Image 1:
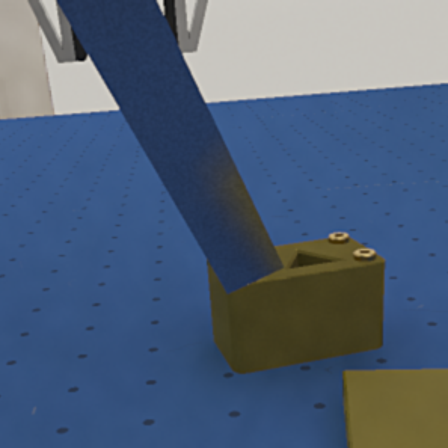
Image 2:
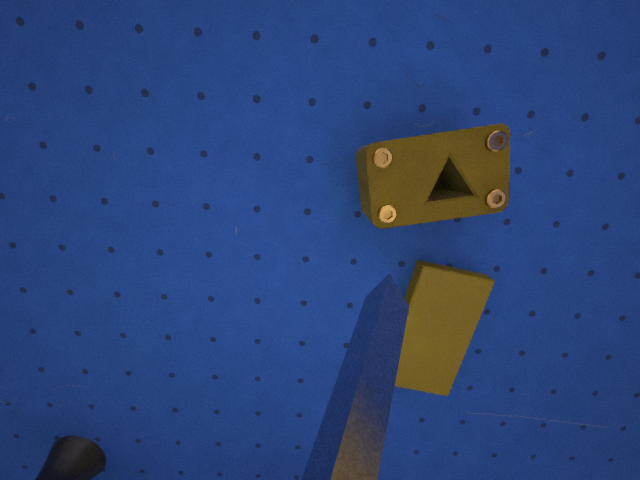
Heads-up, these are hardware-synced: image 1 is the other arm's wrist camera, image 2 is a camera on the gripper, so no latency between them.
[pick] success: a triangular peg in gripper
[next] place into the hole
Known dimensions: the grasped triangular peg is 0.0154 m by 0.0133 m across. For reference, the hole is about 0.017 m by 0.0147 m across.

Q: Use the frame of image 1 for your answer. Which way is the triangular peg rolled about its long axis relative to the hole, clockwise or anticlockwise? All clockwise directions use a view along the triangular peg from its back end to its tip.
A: Clockwise

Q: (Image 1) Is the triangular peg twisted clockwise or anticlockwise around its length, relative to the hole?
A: Clockwise

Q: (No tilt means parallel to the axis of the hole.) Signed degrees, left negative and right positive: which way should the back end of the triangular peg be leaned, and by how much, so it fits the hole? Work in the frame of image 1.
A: +17°

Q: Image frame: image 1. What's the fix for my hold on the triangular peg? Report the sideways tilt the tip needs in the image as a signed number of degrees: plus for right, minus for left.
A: -17°

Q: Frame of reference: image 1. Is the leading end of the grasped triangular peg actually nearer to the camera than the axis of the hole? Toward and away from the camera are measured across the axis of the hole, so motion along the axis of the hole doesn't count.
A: Yes

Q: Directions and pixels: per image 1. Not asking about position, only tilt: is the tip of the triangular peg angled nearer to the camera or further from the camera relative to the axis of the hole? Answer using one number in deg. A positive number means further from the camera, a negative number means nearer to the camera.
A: 25

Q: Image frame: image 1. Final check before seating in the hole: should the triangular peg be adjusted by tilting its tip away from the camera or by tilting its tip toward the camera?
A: It should be adjusted by tilting its tip 25° toward the camera.

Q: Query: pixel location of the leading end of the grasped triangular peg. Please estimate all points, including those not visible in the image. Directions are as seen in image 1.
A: [251, 269]

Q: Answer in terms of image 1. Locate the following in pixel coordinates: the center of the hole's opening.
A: [309, 259]

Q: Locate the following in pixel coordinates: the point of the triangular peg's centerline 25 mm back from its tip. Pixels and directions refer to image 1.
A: [211, 194]

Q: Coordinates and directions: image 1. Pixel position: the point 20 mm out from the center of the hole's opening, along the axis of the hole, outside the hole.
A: [307, 193]

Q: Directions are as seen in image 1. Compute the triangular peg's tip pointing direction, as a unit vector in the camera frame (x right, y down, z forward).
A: [0.38, 0.59, 0.71]

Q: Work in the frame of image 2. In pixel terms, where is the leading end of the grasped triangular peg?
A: [387, 292]

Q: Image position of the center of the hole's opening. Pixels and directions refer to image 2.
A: [450, 185]

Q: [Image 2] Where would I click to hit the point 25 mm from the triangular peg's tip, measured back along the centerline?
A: [371, 353]

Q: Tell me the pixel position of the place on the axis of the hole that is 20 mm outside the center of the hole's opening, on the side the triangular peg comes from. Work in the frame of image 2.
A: [481, 190]

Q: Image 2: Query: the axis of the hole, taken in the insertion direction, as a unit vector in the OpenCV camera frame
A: [0.00, -0.26, 0.97]

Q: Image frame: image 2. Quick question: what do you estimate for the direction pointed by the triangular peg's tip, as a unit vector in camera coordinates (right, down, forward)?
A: [0.37, -0.55, 0.75]

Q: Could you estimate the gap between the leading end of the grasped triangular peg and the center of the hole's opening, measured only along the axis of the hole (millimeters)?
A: 10.9 mm

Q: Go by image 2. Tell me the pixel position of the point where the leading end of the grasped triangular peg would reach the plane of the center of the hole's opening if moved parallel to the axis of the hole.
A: [381, 279]

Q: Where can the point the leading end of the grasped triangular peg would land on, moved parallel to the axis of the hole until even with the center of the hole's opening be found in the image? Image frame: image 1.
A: [254, 310]
